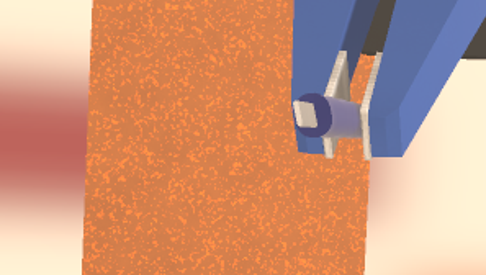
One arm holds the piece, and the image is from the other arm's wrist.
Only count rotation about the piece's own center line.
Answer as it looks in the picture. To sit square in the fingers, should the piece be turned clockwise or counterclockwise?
Clockwise
